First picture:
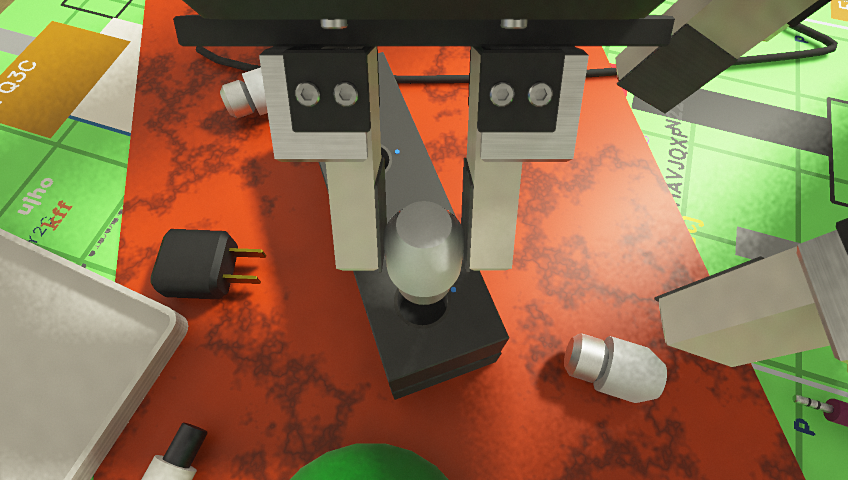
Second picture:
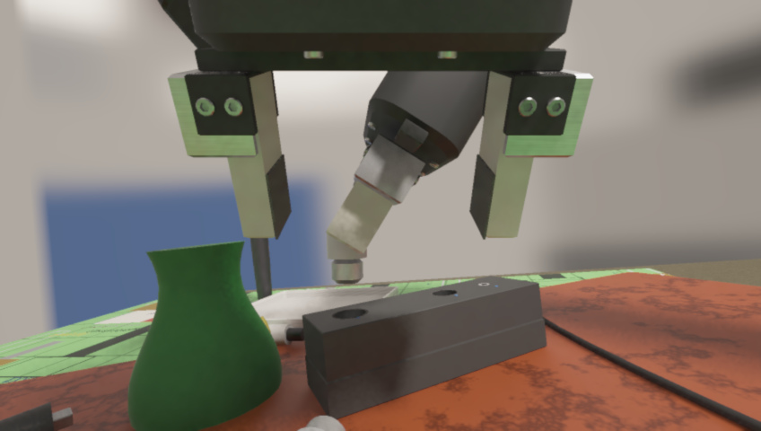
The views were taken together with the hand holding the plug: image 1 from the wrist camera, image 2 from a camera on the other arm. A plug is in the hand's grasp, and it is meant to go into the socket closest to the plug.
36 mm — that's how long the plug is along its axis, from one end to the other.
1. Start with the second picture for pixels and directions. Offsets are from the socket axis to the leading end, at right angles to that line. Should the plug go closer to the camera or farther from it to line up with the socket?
Farther

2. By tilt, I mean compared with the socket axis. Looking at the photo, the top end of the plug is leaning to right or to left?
right

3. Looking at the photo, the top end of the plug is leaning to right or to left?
right
